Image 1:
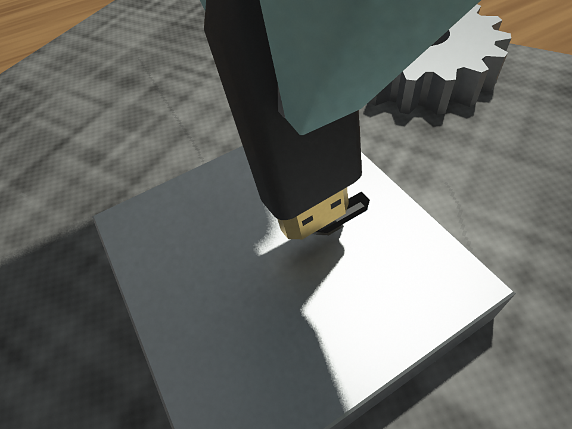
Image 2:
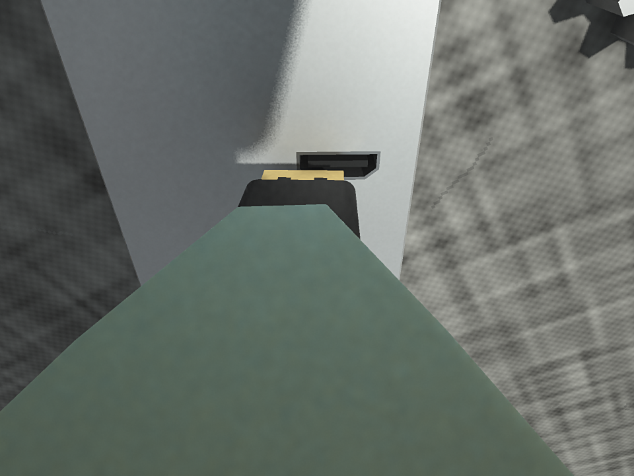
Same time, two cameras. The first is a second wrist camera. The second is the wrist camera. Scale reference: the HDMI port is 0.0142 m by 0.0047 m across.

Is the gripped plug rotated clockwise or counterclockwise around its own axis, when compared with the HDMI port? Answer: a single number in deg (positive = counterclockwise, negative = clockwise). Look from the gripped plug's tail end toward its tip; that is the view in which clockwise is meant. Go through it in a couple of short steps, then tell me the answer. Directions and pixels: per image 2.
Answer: Across its tip, its midline runs from x=265, y=181 to x=343, y=181
Matched to the HDMI port, that would run from x=265, y=181 to x=343, y=181
So it's rolled about 0°
Final answer: 0
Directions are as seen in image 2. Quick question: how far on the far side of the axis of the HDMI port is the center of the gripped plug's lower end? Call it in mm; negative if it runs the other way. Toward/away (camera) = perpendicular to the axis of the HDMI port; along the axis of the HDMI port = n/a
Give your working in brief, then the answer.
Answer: Image 2: tip at x=304, y=181, HDMI port at x=338, y=165
Image 1: tip at x=317, y=220, HDMI port at x=340, y=214
Let g be the gap along the axis, d the offset away from image 2's camera, and s the offset to the right in image 2
s ≈ -6.3 mm
In image 2 it looks 2.1 mm out along the axis: 0.48 g + 0.88 d + 0.07 s = 2.1
In image 1 it looks -1.4 mm out along the axis: 0.6 g - 0.61 d + 0.52 s = -1.4
Solving: g = 3.9 mm, d = 0.8 mm
Final answer: 0.8
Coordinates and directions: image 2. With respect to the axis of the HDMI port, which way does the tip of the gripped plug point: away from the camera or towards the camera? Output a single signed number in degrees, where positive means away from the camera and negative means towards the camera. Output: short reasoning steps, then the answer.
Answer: Tip at x=304, y=181
10 mm back along its center line: x=300, y=206
If it were straight, that would be at x=303, y=213
The difference has a component of 6.5 px towards the camera
At about 5.17 px/mm, that's 6.5 / 5.17 = 1.3 mm
Its tail end leans asin(1.3 / 10) = 7° that way, so its tip points away from the camera
Final answer: 7
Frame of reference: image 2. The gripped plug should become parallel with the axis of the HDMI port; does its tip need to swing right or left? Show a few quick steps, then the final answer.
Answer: Tip at x=304, y=181
10 mm back along its center line: x=300, y=206
If it were straight, that would be at x=303, y=213
The difference has a component of 2.4 px left
At about 6.21 px/mm, that's 2.4 / 6.21 = 0.4 mm
Its tail end leans asin(0.4 / 10) = 2° that way, so its tip points right
Final answer: Left
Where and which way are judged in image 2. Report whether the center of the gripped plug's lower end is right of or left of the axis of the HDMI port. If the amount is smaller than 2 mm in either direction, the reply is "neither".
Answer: Left
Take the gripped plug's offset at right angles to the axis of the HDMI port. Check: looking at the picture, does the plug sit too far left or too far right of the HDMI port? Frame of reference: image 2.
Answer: Too far left
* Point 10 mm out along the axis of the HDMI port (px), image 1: x=342, y=181
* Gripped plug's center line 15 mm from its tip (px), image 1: x=306, y=161
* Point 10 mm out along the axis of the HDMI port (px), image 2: x=340, y=194
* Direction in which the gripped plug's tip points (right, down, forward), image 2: [0.03, -0.51, 0.86]
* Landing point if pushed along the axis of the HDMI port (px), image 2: x=304, y=170
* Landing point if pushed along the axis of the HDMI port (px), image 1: x=318, y=231
